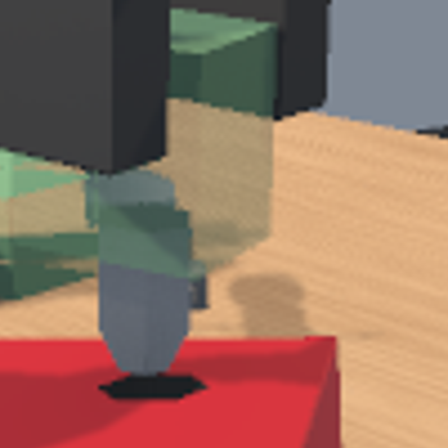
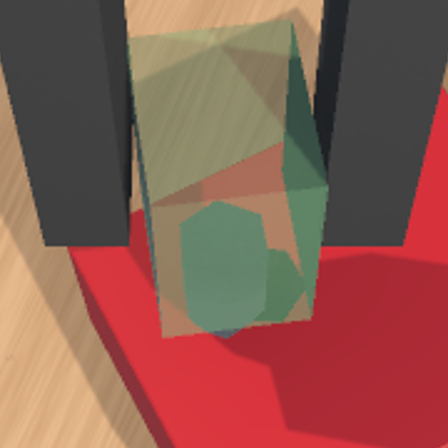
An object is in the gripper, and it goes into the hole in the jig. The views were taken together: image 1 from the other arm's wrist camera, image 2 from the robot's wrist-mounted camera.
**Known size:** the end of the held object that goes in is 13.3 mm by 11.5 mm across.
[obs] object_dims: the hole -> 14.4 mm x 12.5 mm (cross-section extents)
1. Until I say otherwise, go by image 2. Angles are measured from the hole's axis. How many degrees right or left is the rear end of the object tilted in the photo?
2° right.
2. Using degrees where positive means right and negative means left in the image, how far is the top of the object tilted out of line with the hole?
2°
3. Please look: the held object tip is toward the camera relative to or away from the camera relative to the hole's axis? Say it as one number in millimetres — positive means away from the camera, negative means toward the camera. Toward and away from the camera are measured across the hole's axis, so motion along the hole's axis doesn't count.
-6.0
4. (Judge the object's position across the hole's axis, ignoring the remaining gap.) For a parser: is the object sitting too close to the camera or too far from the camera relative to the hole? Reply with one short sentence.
It is too close to the camera.
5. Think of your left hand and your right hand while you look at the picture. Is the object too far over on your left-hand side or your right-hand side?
It's too far over on the left-hand side.
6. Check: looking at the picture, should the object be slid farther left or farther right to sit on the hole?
Farther right
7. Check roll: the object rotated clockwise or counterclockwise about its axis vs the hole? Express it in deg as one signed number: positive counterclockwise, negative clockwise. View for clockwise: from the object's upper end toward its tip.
-19
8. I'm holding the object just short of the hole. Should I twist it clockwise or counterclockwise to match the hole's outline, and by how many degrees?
Counterclockwise, 19 degrees.
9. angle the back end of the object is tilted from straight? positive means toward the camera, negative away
-6°
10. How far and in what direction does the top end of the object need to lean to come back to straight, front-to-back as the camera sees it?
6° toward the camera
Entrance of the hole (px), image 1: (153, 387)
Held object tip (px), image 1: (143, 365)
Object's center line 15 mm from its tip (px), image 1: (143, 254)
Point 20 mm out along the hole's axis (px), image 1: (143, 230)
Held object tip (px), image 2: (223, 319)
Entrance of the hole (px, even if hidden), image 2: (261, 284)
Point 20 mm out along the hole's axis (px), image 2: (261, 214)
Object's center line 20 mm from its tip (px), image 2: (223, 238)
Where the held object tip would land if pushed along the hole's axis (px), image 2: (223, 321)
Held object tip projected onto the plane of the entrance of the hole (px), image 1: (143, 369)
